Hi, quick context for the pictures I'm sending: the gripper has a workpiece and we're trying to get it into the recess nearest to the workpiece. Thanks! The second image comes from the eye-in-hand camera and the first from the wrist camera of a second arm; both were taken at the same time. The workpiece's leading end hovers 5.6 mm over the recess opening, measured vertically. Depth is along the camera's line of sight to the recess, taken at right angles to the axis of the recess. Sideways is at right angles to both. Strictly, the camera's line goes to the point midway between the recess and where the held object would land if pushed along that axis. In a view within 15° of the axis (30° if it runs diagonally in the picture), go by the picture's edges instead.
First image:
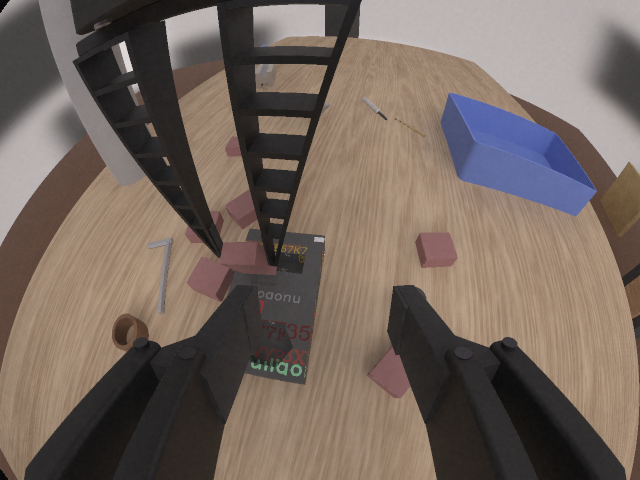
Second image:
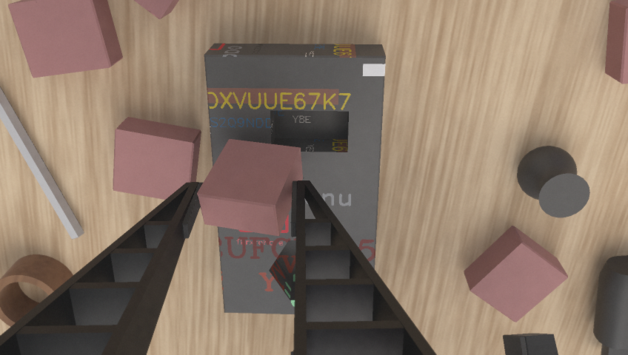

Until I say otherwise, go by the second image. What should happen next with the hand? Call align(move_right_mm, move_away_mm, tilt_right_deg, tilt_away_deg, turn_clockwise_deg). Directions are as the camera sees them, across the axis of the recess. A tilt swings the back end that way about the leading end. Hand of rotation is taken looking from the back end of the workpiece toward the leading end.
align(11.6, -9.4, 9, -19, 0)
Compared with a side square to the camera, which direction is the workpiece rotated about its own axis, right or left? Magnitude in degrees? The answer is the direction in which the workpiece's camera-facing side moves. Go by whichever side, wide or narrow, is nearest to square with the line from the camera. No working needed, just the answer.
left, 26°
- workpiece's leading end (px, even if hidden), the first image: (261,264)
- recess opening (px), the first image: (284,262)
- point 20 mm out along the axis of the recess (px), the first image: (280,244)
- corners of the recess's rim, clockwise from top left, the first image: (269,251), (305,255), (301,273), (264,269)
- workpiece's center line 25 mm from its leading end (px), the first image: (238,253)
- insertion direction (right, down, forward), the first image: [0.00, 0.57, 0.82]
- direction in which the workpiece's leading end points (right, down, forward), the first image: [0.25, 0.32, 0.91]
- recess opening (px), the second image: (309,131)
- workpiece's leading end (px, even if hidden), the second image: (266,157)
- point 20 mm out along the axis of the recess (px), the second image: (306,155)
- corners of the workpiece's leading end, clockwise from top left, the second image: (231,139), (299,147), (301,175), (236,166)
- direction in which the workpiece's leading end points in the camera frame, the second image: [0.26, -0.65, 0.72]
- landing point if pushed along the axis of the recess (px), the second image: (268,150)
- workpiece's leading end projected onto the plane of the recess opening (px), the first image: (262,269)
